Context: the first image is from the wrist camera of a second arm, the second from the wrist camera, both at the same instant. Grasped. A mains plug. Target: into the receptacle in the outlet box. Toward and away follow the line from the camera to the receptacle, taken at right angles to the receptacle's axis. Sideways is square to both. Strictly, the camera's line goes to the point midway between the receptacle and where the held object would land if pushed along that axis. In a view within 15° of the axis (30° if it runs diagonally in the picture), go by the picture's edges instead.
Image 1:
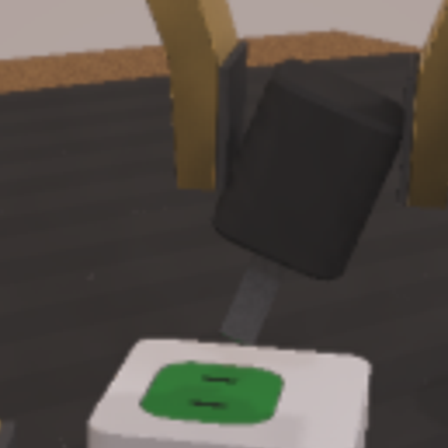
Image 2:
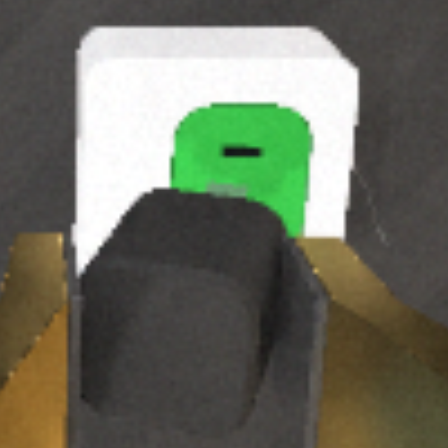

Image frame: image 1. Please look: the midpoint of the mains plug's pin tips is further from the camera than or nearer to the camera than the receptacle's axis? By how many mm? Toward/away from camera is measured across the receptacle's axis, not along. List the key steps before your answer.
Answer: Image 1: tip at (240, 328), receptacle at (213, 391)
Image 2: tip at (226, 223), receptacle at (239, 186)
Let g be the gap along the axis, d the offset away from image 1's camera, and s the offset to the right in image 1
s ≈ 4.4 mm
In image 1 it looks 11.6 mm out along the axis: 0.93 g + 0.36 d = 11.6
In image 2 it looks 4.7 mm out along the axis: 0.41 g + 0.86 d - 0.3 s = 4.7
Solving: g = 12.0 mm, d = 1.3 mm
=> 1.3 mm further
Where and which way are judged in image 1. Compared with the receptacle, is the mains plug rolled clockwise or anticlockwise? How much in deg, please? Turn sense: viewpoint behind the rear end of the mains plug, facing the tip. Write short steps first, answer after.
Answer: Across its tip, its midline runs from (225, 321) to (256, 335)
Matched to the receptacle, that would run from (225, 321) to (256, 335)
So it's rolled about 0°
=> 0°
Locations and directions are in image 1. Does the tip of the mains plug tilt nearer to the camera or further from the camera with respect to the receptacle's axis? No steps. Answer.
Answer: further
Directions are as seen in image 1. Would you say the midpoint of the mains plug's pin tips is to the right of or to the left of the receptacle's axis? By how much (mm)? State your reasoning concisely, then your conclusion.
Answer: Tip at (240, 328), receptacle at (213, 391)
Gap along the axis ≈ 11.9 mm
Pushed straight in, it lands at (238, 390)
Its miss has a component of 24.1 px to the right
Scale that way ≈ 5.47 px/mm
Offset = 24.1 / 5.47 = 4.4 mm
=> 4.4 mm right
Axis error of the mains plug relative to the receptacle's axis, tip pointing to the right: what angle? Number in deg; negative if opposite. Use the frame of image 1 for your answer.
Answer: -20
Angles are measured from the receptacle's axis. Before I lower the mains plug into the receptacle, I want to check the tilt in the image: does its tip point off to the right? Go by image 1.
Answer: No
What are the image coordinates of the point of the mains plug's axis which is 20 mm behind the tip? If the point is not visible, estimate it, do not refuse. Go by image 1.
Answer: (283, 230)
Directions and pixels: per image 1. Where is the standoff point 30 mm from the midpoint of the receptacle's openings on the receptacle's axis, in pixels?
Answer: (220, 231)
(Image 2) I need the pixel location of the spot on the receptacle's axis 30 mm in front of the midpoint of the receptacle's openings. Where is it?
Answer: (274, 259)
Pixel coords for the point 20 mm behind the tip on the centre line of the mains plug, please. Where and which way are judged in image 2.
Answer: (201, 270)
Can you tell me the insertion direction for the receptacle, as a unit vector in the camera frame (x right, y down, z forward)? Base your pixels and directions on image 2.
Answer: [0.00, -0.34, 0.94]
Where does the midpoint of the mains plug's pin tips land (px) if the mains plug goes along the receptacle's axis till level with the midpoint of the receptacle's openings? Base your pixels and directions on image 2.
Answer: (214, 196)
